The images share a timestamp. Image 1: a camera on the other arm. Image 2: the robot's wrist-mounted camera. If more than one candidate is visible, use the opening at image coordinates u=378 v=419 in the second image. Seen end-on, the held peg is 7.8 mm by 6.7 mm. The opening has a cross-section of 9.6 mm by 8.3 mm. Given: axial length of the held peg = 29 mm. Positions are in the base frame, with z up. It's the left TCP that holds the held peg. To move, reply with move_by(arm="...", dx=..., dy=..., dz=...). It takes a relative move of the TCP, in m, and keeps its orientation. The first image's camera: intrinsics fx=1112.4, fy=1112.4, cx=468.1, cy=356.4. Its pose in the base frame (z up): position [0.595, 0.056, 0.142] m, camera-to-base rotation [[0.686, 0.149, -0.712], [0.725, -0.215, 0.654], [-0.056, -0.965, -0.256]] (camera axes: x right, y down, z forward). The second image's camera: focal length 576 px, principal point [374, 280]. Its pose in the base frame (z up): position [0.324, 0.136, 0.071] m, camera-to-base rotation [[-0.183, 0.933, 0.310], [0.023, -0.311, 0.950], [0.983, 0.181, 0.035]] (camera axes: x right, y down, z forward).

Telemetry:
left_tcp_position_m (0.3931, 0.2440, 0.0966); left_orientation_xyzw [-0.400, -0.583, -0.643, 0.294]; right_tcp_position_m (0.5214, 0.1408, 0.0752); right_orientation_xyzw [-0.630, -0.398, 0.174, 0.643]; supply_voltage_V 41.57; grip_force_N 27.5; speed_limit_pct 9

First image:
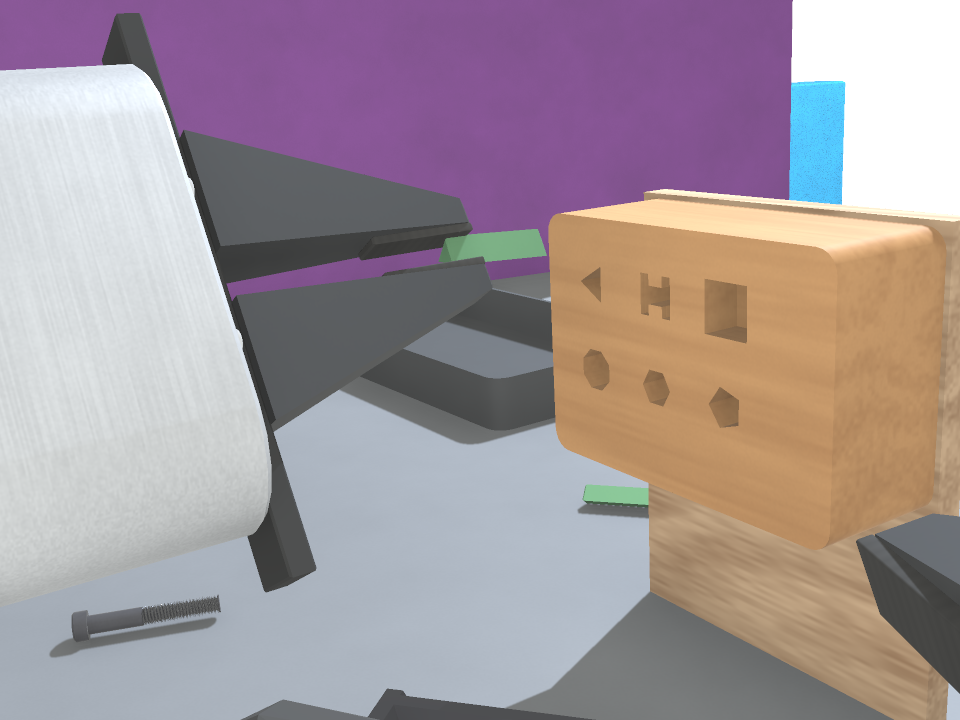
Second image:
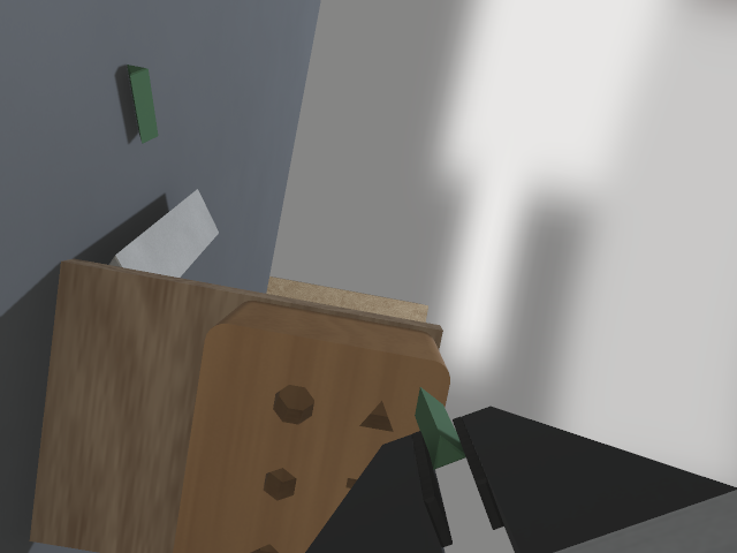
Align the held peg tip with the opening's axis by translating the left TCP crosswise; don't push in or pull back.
move_by(arm="left", dx=0.0104, dy=-0.0019, dz=-0.0102)
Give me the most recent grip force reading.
27.5 N
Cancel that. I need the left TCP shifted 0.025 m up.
move_by(arm="left", dx=0.0000, dy=0.0000, dz=0.0250)
